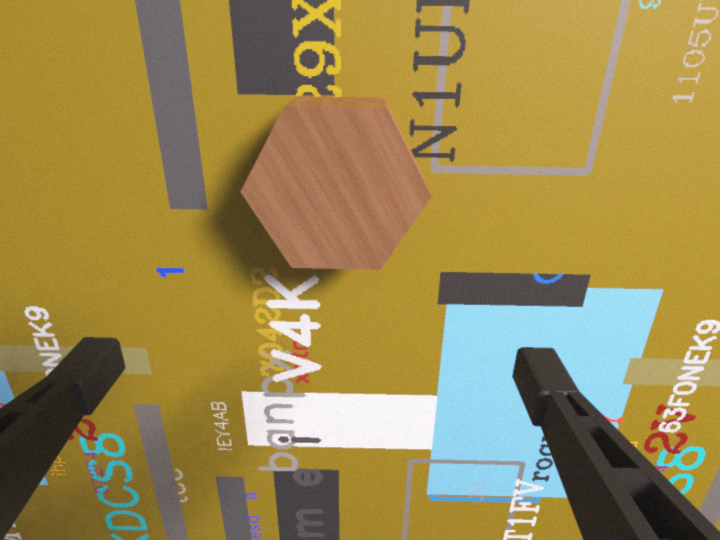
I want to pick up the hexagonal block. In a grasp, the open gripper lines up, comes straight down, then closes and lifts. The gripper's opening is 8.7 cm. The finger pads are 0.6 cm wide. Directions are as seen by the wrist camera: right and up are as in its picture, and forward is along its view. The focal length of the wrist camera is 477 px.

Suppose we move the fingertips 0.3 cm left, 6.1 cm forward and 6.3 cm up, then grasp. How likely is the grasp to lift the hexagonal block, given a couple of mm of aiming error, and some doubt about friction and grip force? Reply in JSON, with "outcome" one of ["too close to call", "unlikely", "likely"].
{"outcome": "too close to call"}

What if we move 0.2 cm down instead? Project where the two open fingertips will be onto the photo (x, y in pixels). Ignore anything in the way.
(122, 361) and (514, 370)
